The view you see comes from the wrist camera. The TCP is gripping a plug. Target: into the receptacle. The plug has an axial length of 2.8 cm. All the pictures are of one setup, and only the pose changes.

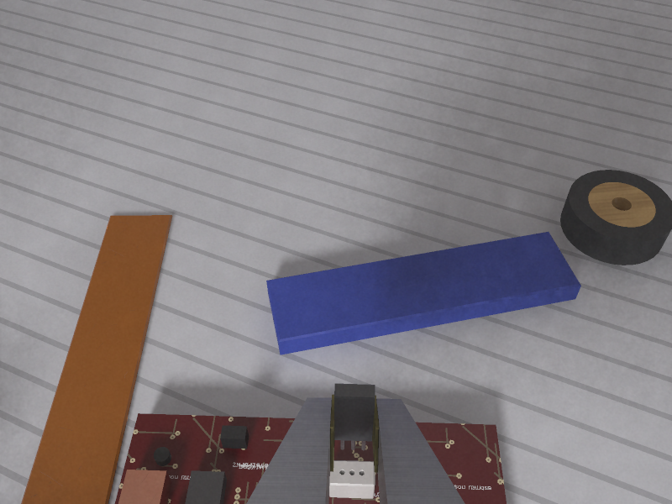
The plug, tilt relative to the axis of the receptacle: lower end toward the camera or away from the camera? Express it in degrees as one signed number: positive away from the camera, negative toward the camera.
0

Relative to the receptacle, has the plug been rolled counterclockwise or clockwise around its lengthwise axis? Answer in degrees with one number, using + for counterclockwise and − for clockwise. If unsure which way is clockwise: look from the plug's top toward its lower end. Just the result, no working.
0

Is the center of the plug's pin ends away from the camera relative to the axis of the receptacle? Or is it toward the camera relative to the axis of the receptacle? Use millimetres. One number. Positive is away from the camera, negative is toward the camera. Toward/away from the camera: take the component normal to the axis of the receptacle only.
0.0

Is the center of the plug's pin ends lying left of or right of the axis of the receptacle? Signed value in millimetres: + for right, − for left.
0.0

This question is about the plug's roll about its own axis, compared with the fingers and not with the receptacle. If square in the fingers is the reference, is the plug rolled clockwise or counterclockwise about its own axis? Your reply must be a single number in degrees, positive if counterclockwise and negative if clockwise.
-1

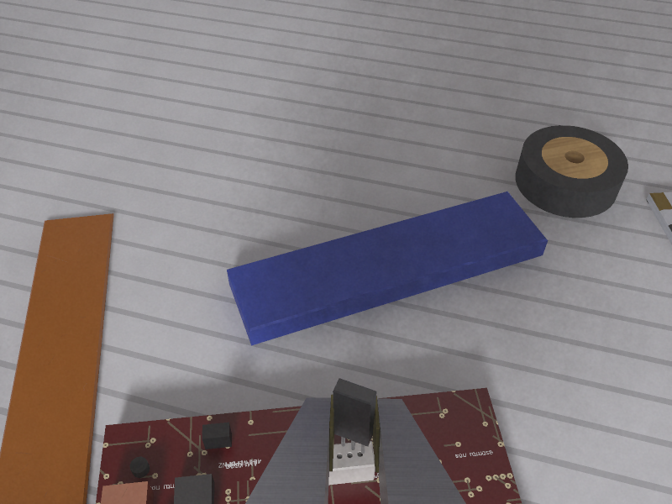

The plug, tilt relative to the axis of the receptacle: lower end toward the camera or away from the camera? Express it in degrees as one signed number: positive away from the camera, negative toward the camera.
0

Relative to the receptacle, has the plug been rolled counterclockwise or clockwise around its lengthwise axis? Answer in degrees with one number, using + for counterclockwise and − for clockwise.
-29

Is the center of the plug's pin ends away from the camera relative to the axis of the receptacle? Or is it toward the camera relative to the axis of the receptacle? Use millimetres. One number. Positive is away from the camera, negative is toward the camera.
1.3

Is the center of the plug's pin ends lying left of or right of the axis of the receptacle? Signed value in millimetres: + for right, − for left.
0.7

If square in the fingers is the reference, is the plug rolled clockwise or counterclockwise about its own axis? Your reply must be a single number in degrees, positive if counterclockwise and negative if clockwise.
-21
